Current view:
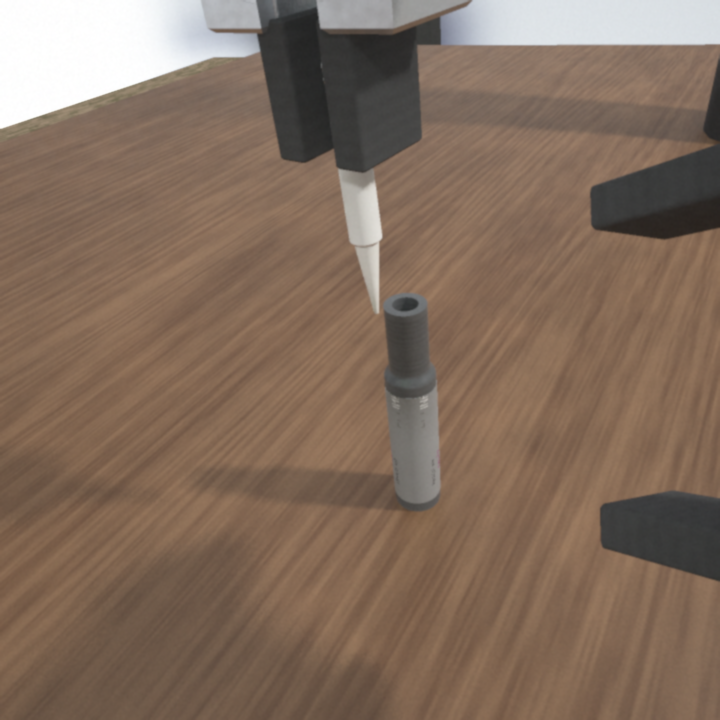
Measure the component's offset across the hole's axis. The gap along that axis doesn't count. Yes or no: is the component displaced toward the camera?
Yes

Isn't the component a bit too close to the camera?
Yes

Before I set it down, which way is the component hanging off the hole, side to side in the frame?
Left

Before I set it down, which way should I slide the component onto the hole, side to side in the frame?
Right

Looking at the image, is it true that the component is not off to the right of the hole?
Yes

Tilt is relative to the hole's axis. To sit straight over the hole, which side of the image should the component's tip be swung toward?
Left

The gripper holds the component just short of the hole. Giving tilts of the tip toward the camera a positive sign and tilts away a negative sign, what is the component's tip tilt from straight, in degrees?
+2°

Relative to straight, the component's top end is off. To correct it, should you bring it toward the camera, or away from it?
toward

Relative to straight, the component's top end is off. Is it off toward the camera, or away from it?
away
